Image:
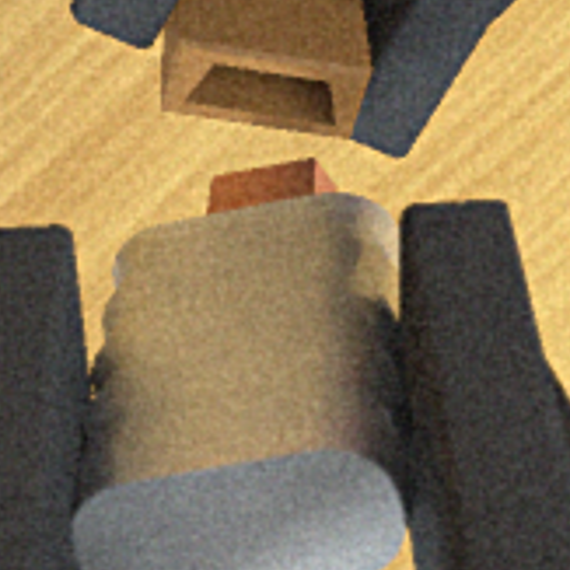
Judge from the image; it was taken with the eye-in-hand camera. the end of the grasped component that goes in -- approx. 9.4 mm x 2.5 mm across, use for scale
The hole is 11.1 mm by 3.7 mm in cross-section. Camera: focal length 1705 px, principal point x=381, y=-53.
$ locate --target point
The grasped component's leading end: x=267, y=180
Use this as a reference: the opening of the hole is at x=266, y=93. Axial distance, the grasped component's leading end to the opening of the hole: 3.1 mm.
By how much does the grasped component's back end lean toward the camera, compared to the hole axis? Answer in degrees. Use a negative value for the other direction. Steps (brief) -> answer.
Leading end at x=267, y=180
30 mm back along its center line: x=242, y=484
If it were straight, that would be at x=289, y=526
The difference has a component of 41.4 px toward the camera
At about 12.22 px/mm, that's 41.4 / 12.22 = 3.4 mm
Its back end leans asin(3.4 / 30) = 7° that way, so its leading end points away from the camera
Answer: 7
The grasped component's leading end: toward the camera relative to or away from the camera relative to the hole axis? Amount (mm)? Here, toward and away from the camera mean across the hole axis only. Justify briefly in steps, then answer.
Leading end at x=267, y=180, hole at x=266, y=93
Gap along the axis ≈ 3.1 mm
Pushed straight in, it lands at x=266, y=152
Its miss has a component of 58.5 px away from the camera
Scale that way ≈ 11.13 px/mm
Offset = 58.5 / 11.13 = 5.3 mm
Answer: 5.3 mm away
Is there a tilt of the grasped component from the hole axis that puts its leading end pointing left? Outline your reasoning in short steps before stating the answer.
Leading end at x=267, y=180
30 mm back along its center line: x=242, y=484
If it were straight, that would be at x=289, y=526
The difference has a component of 43.7 px left
At about 18.17 px/mm, that's 43.7 / 18.17 = 2.4 mm
Its back end leans asin(2.4 / 30) = 5° that way, so its leading end points right
Answer: No
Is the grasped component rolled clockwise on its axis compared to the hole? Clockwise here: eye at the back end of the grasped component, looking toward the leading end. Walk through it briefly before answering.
Across its leading end, its midline runs from x=208, y=191 to x=327, y=168
Matched to the hole, that would run from x=207, y=167 to x=327, y=193
So it's rolled about 27° counterclockwise
Answer: No
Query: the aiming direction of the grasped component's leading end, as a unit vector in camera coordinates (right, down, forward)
[-0.01, -0.43, 0.90]
